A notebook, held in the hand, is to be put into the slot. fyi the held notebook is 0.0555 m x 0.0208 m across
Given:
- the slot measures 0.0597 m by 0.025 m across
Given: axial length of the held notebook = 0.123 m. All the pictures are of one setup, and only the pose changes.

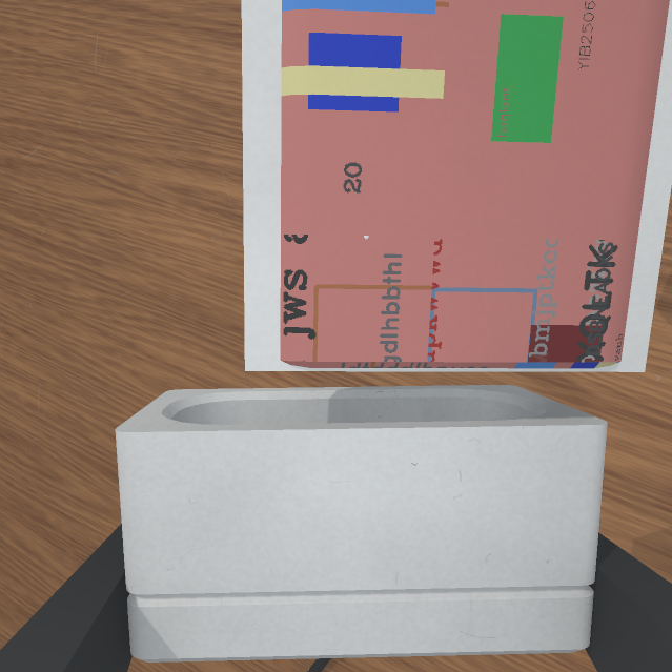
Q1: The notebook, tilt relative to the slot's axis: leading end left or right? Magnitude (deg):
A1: left, 2°

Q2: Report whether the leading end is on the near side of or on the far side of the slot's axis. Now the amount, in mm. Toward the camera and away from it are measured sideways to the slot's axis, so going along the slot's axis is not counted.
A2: near side, 6.8 mm

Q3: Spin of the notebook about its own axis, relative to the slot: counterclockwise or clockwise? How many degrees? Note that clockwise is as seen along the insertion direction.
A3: counterclockwise, 2°

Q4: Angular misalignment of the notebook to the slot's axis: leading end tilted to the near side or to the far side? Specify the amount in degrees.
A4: far side, 2°
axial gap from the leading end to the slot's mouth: 8.3 mm

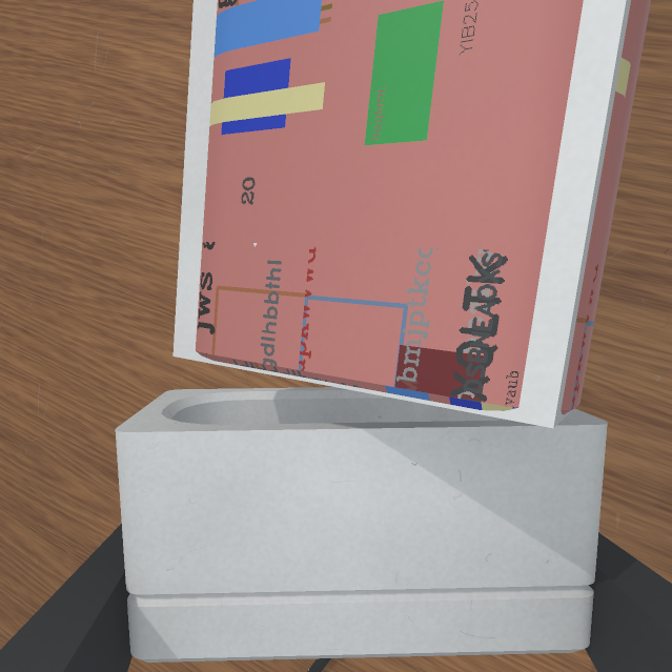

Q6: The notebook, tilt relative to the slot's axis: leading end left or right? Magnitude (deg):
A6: left, 6°

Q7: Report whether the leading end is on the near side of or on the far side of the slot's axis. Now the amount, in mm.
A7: near side, 13.9 mm

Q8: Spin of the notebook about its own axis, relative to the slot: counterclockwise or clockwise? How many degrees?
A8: clockwise, 34°

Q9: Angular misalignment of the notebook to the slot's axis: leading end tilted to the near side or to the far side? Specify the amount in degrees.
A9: near side, 1°
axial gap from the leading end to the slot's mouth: 6.2 mm

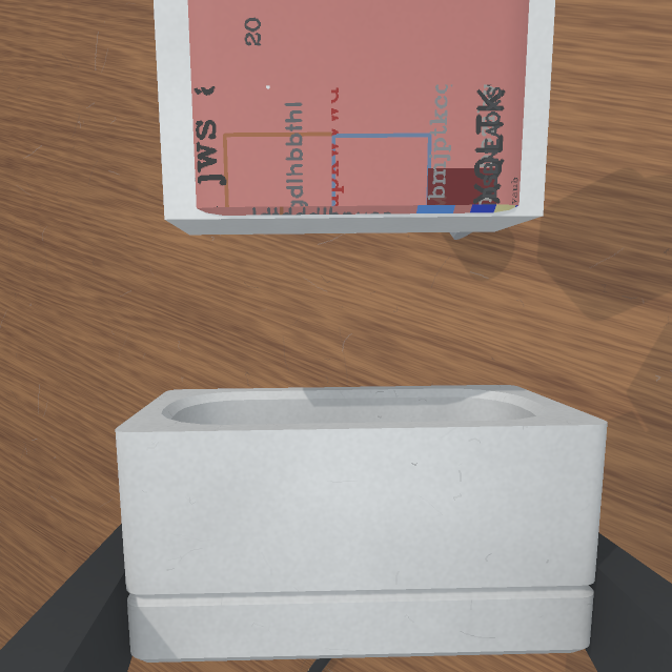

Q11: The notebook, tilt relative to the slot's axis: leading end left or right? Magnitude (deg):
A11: 0°

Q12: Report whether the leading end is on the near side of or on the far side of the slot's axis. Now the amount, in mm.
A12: 0.0 mm

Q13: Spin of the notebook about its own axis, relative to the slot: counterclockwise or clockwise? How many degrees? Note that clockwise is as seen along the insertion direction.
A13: 0°

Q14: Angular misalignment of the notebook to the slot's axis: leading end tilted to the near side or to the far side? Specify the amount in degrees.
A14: 0°
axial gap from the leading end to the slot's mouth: 29.2 mm

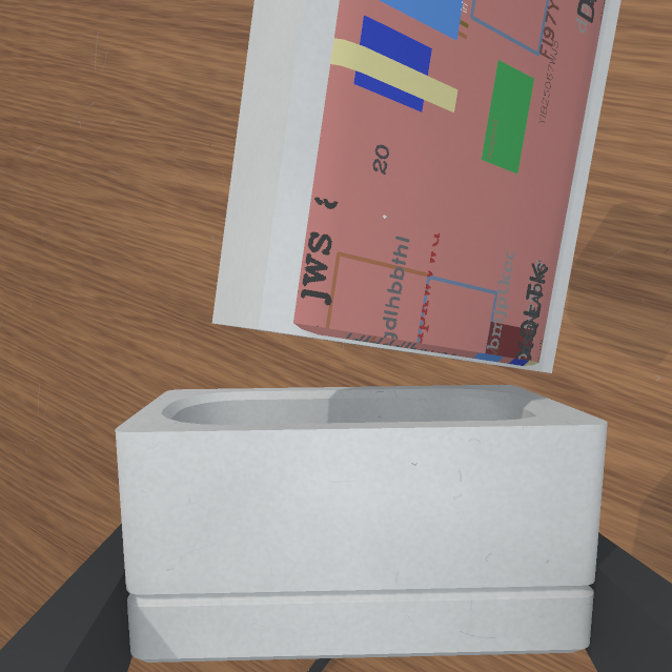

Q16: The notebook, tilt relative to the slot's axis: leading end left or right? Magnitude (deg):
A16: left, 8°

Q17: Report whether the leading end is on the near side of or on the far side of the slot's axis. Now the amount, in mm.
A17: near side, 1.3 mm

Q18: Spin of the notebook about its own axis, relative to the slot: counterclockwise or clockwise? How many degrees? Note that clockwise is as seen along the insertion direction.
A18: counterclockwise, 26°

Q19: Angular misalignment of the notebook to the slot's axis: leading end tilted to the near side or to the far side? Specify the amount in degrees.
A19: near side, 5°
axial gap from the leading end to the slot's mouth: 9.3 mm

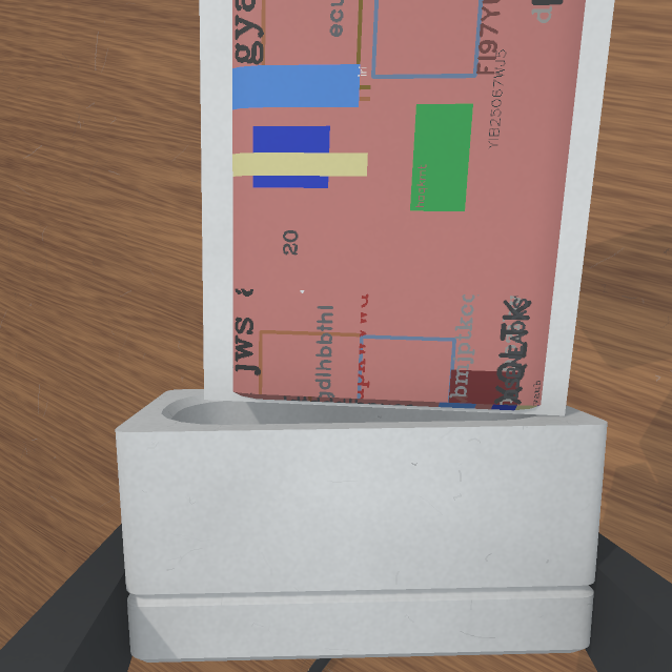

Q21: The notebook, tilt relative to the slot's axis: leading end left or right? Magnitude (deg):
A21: left, 2°

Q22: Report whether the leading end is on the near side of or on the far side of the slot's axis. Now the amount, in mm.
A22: far side, 0.7 mm

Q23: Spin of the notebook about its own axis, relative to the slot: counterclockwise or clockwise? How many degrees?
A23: clockwise, 7°

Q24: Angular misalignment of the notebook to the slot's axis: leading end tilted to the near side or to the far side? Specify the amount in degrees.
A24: far side, 2°
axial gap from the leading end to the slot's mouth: 1.5 mm

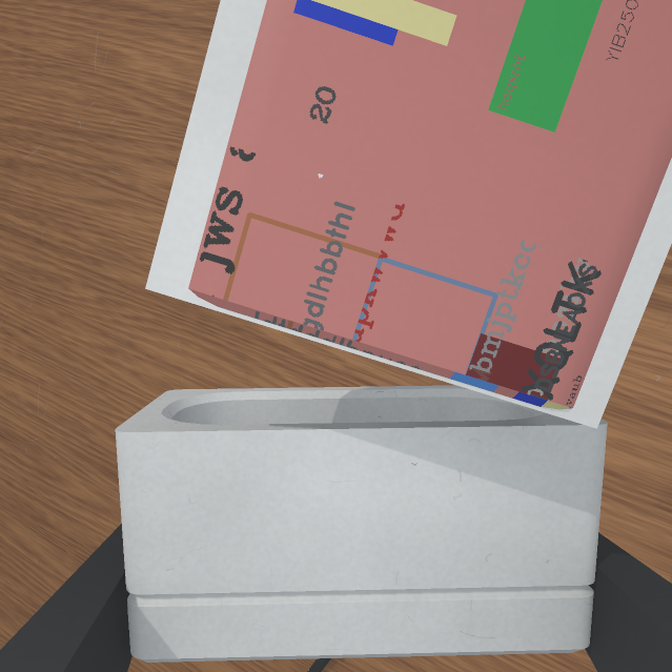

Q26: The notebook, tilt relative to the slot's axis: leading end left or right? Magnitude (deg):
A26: left, 18°

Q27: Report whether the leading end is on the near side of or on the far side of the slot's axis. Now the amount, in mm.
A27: near side, 18.6 mm

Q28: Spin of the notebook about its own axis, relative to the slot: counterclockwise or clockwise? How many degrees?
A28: clockwise, 1°

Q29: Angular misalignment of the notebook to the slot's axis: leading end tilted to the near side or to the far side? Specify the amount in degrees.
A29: near side, 2°
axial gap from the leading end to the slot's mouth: 10.5 mm

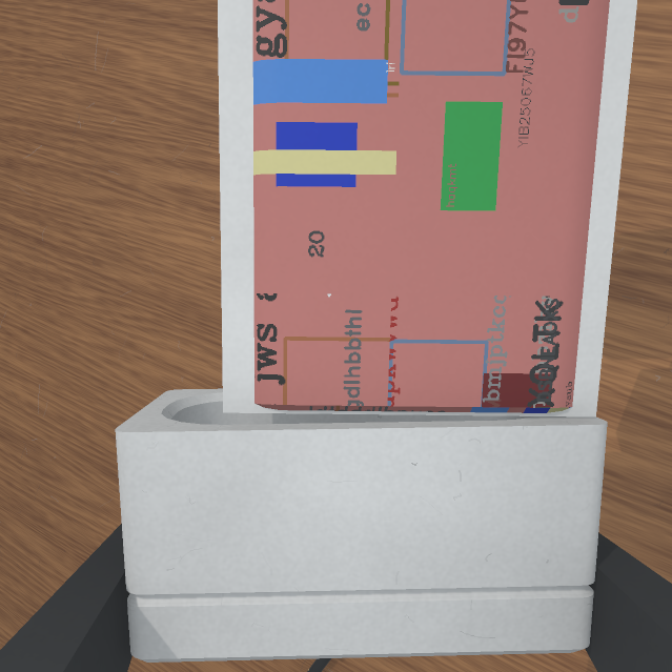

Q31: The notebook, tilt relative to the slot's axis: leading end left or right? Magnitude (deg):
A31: left, 1°

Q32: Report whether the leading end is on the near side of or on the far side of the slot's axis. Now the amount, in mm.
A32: near side, 2.1 mm

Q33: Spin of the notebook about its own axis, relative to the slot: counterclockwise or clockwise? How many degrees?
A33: clockwise, 1°
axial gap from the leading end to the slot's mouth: 0.8 mm
